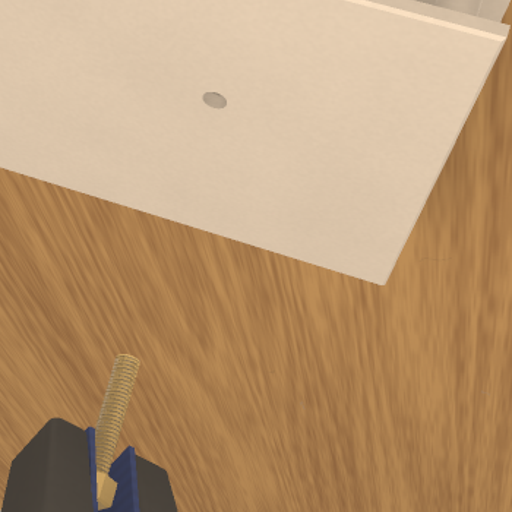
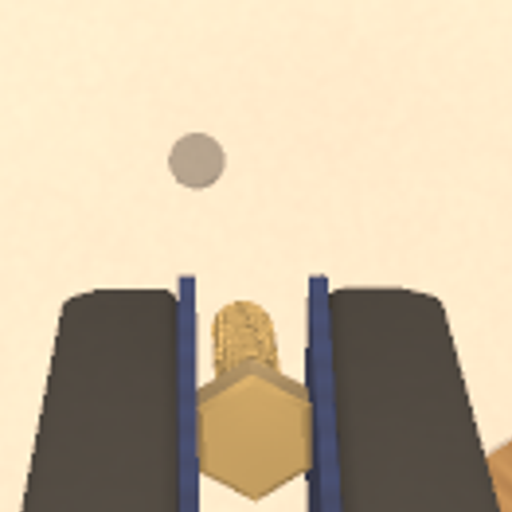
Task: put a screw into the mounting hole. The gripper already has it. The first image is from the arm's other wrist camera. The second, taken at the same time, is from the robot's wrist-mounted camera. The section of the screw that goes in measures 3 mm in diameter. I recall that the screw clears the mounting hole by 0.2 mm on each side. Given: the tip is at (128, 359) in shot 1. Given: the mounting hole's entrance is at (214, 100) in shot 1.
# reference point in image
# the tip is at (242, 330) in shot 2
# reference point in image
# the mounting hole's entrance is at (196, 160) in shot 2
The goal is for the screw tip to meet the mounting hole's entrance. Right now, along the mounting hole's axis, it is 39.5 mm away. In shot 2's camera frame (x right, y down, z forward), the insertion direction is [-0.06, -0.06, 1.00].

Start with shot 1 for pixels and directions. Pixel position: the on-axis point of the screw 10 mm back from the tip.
(105, 437)
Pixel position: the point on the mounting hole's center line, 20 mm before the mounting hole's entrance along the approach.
(165, 224)
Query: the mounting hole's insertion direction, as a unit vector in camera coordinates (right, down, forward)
[0.36, -0.85, 0.38]
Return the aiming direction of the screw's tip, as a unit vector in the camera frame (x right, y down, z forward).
[0.28, -0.86, 0.42]
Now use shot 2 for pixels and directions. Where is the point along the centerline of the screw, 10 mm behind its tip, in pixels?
(248, 388)
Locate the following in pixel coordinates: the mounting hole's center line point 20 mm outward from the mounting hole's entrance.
(223, 210)
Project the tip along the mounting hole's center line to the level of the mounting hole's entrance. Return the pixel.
(186, 205)
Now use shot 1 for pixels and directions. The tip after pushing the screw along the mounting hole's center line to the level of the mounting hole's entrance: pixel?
(230, 95)
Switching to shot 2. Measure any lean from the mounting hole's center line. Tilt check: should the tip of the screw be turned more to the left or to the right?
left
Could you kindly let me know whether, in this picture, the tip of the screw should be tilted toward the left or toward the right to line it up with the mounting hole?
The tip should be tilted toward the left.
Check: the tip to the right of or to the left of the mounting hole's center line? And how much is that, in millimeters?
0.6 mm left
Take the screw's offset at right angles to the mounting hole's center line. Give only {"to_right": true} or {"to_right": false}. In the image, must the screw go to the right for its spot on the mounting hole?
{"to_right": true}
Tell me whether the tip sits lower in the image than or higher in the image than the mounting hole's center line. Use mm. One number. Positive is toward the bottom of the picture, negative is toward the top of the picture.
2.7
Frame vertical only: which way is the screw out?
Toward the bottom
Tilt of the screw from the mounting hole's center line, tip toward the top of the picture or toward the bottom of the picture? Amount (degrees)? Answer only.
4 deg up
